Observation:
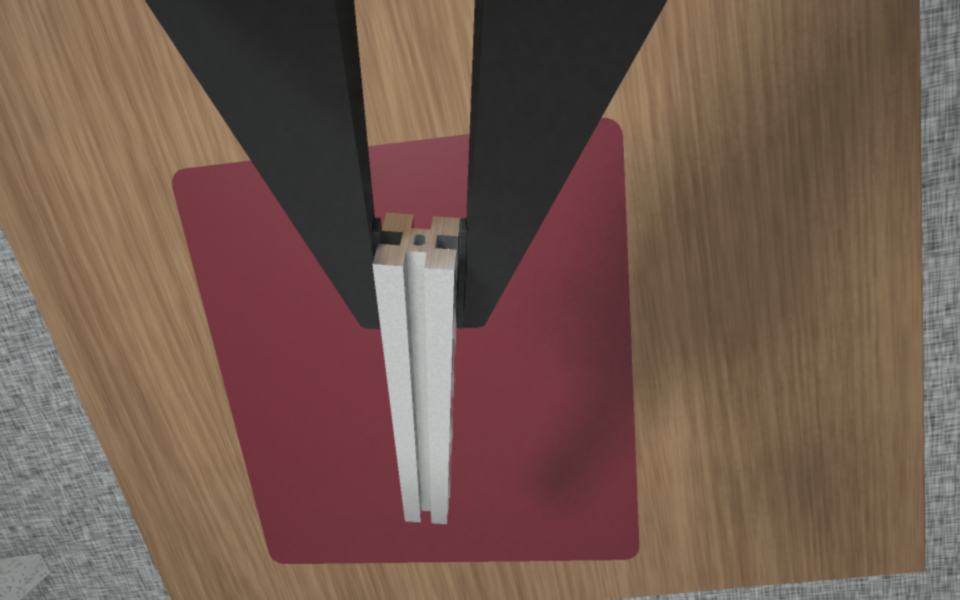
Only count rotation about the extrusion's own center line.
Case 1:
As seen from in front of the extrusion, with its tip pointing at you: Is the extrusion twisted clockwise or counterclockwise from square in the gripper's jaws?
Counterclockwise

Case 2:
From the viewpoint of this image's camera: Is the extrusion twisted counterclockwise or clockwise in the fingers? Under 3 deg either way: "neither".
Clockwise

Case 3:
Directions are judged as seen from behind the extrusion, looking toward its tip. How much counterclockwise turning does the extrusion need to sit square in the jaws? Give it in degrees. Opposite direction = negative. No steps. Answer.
6.3

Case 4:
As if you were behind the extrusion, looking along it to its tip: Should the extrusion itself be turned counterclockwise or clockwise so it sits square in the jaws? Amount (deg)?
Counterclockwise, 6.3 deg
